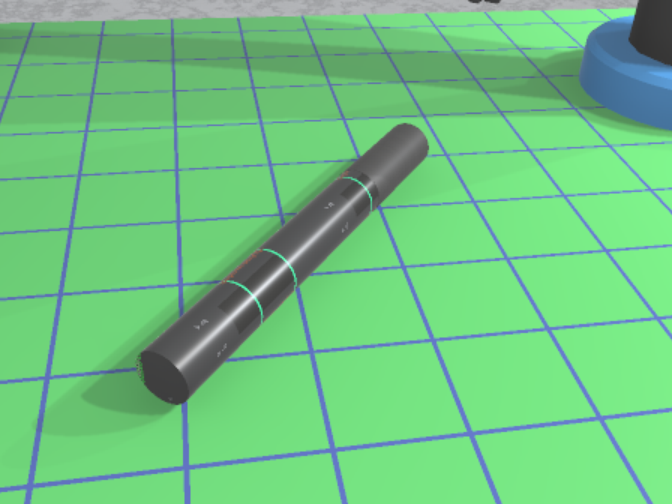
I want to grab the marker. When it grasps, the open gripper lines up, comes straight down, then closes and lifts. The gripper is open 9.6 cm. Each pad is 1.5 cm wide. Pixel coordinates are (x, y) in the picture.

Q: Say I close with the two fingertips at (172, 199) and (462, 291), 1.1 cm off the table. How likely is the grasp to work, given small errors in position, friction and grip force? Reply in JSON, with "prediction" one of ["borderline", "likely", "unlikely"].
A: {"prediction": "borderline"}
